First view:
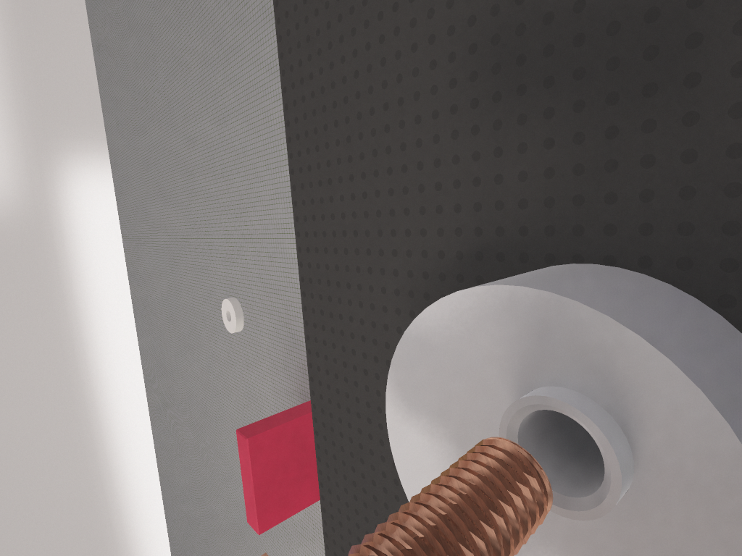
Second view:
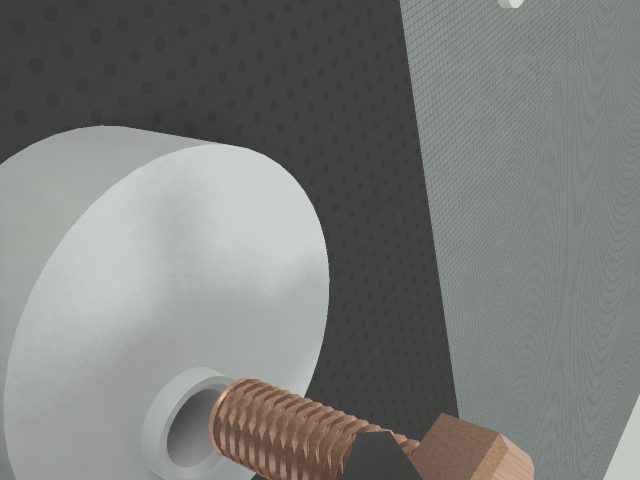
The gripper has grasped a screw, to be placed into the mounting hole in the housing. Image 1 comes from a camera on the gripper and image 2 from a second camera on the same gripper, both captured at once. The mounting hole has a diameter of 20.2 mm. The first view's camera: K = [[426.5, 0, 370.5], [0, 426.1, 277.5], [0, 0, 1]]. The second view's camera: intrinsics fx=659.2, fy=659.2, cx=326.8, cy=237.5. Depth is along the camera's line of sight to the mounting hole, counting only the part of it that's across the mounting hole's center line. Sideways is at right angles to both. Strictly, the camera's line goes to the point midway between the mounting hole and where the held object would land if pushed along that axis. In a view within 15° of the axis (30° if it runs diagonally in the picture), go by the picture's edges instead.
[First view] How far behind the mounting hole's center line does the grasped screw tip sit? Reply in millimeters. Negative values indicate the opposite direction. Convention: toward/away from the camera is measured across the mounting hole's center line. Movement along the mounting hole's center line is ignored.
6.4
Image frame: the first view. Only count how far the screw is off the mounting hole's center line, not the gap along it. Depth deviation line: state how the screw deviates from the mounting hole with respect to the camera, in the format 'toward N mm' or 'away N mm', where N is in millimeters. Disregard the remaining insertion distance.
away 6.4 mm
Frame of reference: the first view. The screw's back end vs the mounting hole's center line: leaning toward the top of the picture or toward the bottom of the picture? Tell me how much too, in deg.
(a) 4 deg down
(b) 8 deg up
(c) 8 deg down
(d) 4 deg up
a
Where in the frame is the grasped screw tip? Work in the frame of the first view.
[512, 476]
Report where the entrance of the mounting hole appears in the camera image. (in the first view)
[553, 456]
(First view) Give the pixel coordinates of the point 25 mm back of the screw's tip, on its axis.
[442, 545]
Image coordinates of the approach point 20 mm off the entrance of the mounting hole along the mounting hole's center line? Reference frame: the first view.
[504, 499]
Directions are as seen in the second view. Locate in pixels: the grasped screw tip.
[237, 415]
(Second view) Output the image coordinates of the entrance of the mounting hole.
[204, 430]
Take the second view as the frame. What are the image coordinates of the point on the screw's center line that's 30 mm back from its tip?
[332, 458]
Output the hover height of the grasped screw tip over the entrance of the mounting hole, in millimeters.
7.7 mm
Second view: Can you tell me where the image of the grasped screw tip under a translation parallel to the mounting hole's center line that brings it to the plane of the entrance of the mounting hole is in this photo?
[215, 404]
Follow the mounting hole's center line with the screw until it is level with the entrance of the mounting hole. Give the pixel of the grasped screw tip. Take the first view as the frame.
[530, 461]
